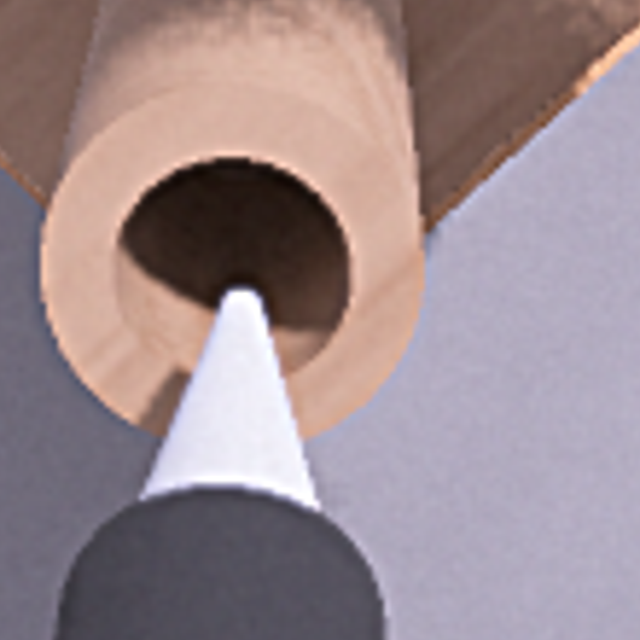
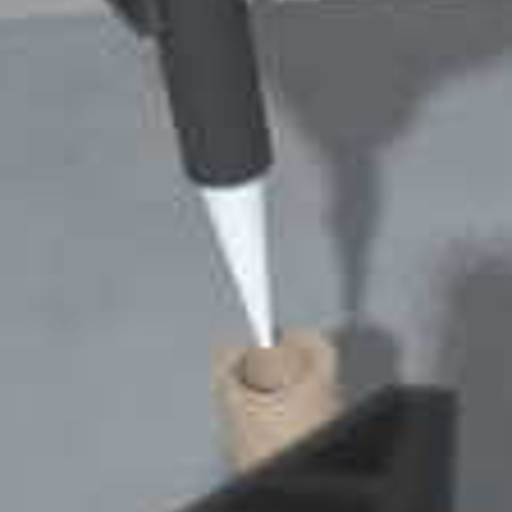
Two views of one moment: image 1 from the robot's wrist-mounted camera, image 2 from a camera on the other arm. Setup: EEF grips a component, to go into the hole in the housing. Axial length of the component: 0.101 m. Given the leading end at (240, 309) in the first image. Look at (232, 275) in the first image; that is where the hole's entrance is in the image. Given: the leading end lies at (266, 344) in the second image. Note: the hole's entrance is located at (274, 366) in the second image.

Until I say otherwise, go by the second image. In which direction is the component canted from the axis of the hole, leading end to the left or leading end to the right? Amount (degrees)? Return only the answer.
0°
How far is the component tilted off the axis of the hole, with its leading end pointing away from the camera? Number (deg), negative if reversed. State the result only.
0
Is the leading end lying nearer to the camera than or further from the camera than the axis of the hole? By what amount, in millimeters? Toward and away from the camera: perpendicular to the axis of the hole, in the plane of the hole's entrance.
0 mm
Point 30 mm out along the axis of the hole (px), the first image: (216, 479)
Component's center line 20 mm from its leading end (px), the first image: (232, 445)
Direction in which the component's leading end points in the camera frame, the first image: [0.01, -0.56, 0.83]
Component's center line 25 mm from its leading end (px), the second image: (244, 238)
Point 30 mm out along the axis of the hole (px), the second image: (248, 241)
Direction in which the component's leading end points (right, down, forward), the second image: [0.02, 0.74, 0.67]
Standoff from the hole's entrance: 6 mm
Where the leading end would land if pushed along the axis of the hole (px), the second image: (271, 368)
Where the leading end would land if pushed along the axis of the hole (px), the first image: (243, 272)
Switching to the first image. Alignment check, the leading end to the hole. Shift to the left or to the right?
Left
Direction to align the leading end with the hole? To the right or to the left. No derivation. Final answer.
Left
